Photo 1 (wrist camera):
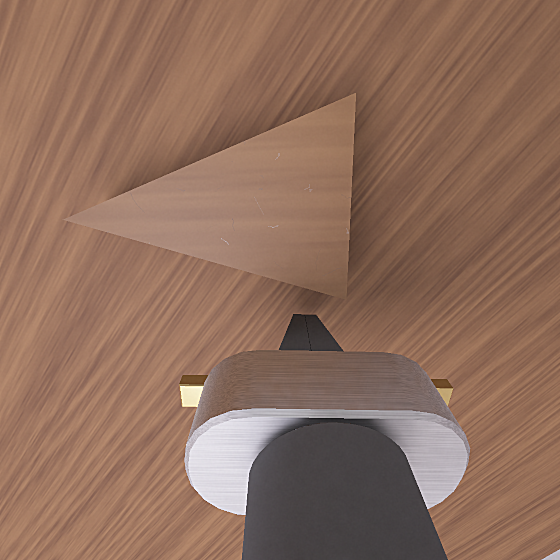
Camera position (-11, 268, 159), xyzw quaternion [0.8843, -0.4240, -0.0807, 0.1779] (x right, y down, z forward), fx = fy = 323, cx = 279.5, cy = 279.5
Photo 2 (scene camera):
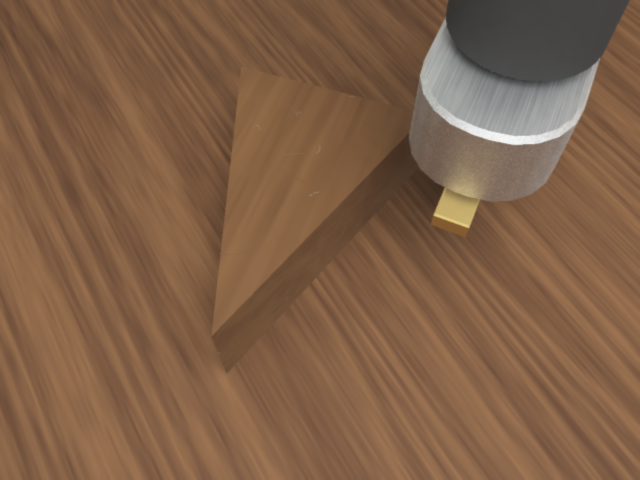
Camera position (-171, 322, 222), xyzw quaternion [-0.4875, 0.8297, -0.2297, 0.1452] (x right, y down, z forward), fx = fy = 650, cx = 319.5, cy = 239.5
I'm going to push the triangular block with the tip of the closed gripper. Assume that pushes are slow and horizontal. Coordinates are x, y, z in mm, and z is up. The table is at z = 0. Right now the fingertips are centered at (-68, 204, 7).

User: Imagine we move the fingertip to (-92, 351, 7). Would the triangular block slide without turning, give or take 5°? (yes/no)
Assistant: yes
